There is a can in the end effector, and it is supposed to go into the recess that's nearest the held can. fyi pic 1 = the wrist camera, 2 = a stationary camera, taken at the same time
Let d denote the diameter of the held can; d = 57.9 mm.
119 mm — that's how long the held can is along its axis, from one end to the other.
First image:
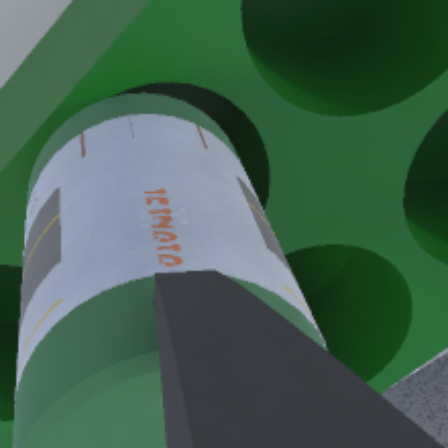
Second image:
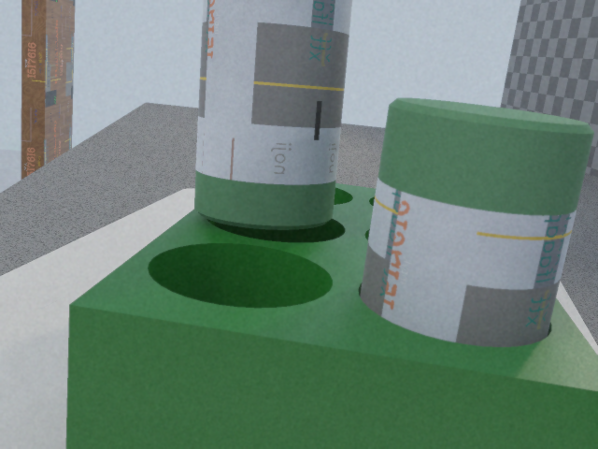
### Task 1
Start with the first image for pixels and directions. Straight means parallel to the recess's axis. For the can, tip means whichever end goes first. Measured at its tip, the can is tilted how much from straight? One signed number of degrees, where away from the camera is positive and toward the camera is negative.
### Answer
+3°
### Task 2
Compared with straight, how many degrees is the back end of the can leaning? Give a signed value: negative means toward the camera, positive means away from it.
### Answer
-3°
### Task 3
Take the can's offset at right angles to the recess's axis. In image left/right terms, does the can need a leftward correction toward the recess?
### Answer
No
